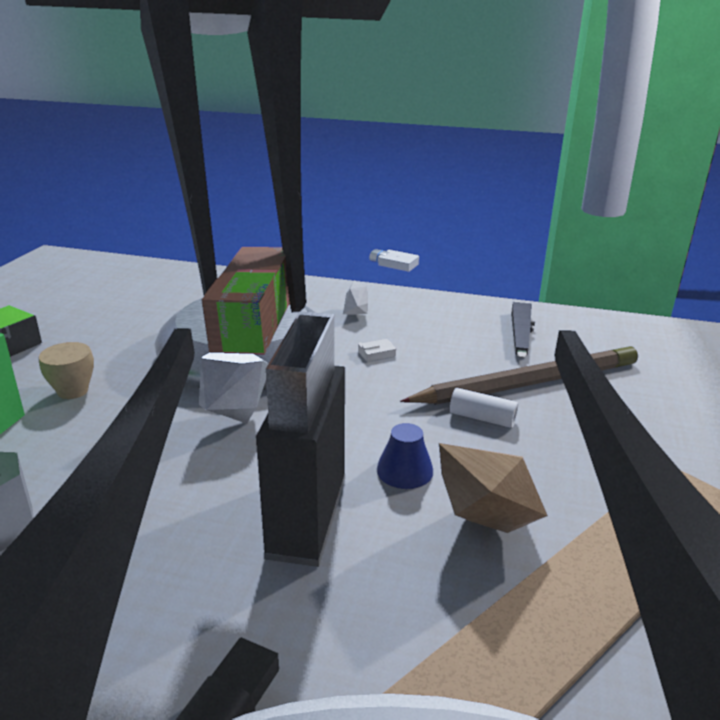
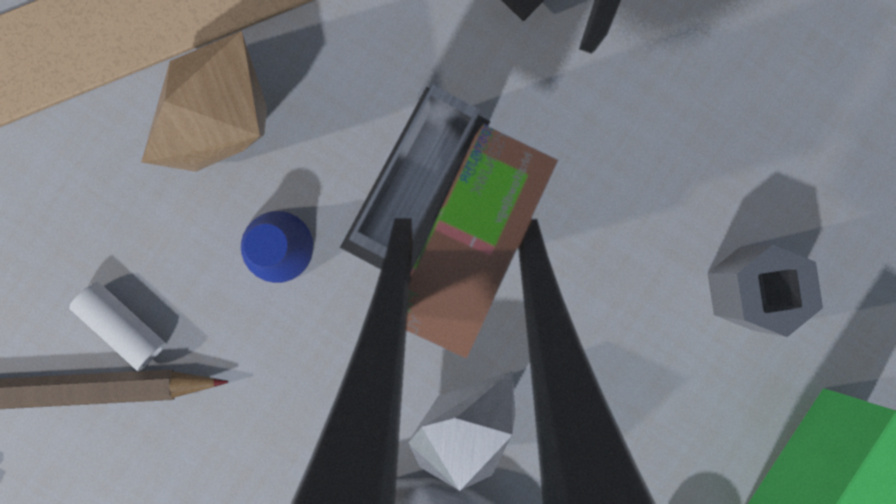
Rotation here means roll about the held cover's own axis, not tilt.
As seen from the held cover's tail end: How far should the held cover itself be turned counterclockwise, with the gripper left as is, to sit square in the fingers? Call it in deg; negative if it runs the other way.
+25

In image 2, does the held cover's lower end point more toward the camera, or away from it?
away
